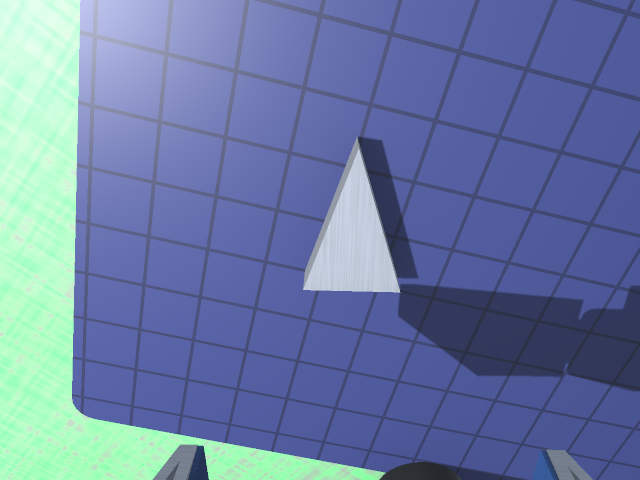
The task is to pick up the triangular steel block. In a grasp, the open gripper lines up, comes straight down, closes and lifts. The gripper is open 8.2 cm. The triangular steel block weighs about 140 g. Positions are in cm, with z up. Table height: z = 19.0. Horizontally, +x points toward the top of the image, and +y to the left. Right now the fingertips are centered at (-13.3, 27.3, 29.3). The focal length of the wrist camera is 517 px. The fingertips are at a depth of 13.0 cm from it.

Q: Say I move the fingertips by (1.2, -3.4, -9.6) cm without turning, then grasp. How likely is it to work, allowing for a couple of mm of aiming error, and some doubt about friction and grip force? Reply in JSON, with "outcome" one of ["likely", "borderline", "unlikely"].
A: {"outcome": "unlikely"}

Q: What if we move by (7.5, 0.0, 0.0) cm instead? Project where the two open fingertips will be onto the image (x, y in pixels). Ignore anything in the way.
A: (166, 187) and (613, 189)

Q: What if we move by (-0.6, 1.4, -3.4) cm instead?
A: (189, 387) and (449, 390)

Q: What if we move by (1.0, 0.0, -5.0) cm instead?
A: (236, 316) and (487, 319)
